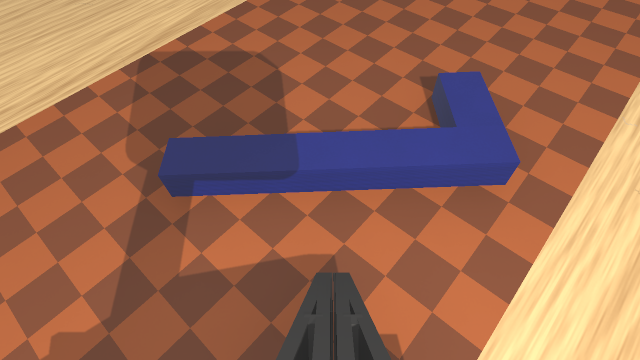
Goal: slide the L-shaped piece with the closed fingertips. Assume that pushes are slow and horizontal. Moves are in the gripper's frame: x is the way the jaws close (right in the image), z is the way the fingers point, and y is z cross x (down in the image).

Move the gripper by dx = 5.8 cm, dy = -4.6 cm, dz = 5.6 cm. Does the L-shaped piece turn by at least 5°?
Yes.

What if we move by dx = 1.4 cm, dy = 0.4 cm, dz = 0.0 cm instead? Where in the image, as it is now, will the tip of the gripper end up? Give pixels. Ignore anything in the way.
(377, 306)

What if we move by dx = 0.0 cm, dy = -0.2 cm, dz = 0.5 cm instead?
(332, 280)
